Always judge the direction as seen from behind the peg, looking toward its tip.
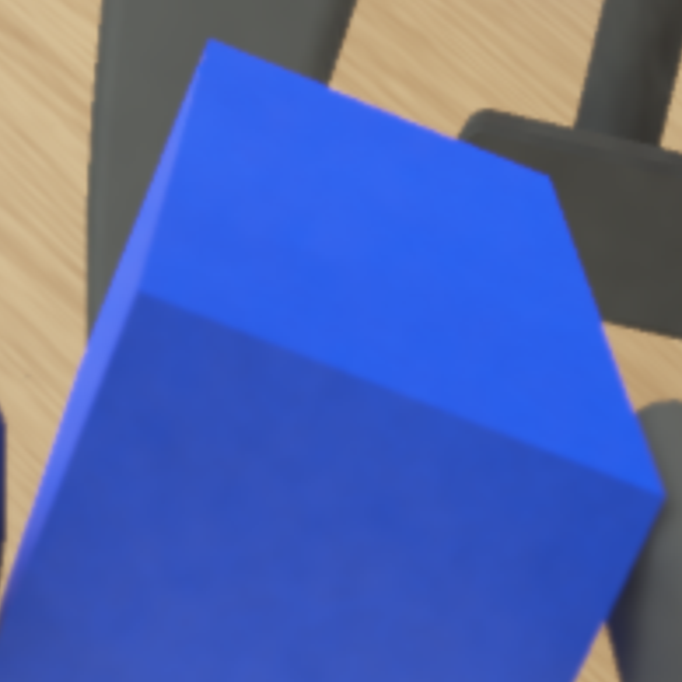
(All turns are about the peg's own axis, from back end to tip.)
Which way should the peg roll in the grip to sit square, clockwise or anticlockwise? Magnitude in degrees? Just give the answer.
Anticlockwise, 20°
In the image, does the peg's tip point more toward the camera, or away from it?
Away
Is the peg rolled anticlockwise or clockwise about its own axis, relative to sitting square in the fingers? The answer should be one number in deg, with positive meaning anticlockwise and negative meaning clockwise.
-20
